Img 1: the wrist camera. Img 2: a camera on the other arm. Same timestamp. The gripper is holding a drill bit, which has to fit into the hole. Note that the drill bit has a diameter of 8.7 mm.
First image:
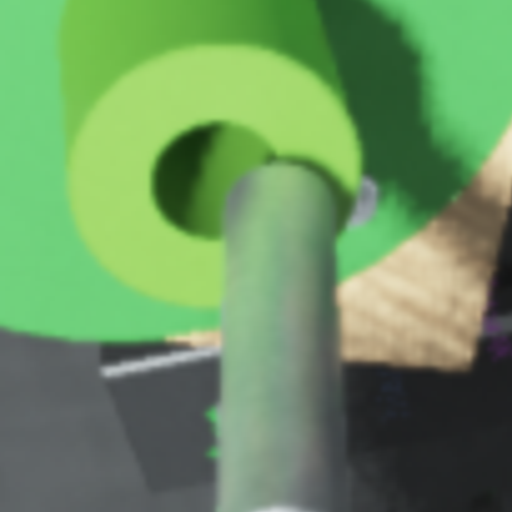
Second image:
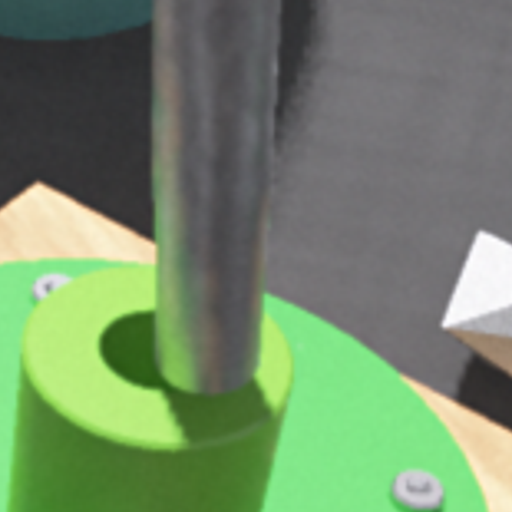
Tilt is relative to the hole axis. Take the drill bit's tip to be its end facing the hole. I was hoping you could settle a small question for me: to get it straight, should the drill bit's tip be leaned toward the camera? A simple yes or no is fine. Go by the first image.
No
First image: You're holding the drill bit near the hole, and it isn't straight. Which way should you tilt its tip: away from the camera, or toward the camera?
away
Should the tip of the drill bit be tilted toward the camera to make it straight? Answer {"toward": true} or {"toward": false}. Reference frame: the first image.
{"toward": false}
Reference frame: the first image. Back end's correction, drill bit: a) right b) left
a
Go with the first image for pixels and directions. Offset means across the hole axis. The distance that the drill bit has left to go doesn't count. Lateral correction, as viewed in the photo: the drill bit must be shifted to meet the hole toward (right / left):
Left
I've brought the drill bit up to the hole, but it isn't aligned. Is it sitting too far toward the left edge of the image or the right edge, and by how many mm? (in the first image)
The right edge, 4.5 mm
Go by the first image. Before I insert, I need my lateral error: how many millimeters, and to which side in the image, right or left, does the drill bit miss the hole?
4.5 mm, right
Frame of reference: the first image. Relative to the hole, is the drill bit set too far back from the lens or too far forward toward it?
Too far back from the lens, 2.3 mm.
